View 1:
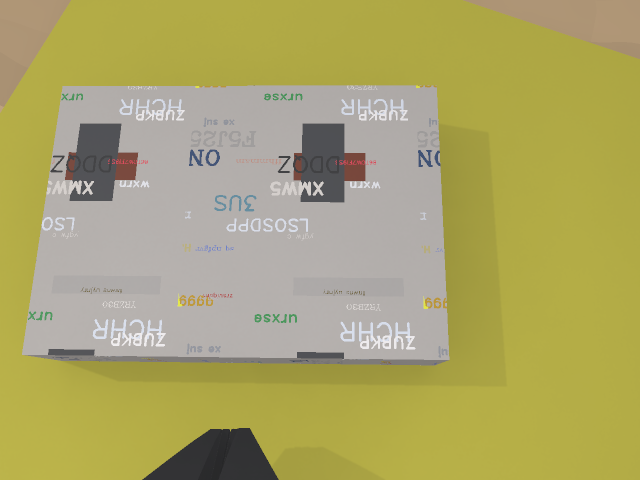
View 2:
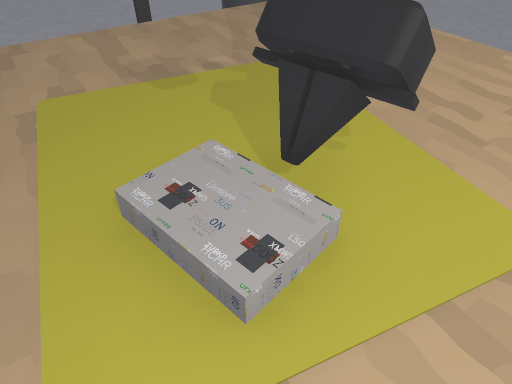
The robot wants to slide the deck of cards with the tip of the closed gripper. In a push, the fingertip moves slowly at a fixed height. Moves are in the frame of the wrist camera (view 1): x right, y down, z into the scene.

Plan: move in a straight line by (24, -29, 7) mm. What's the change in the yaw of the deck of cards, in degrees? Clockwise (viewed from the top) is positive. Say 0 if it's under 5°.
-16

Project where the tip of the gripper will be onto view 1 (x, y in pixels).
(337, 308)

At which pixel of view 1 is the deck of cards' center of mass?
(247, 224)

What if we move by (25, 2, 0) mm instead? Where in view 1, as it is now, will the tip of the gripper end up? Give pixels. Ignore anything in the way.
(344, 451)

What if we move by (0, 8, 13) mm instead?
(240, 454)

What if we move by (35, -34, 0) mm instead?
(391, 287)
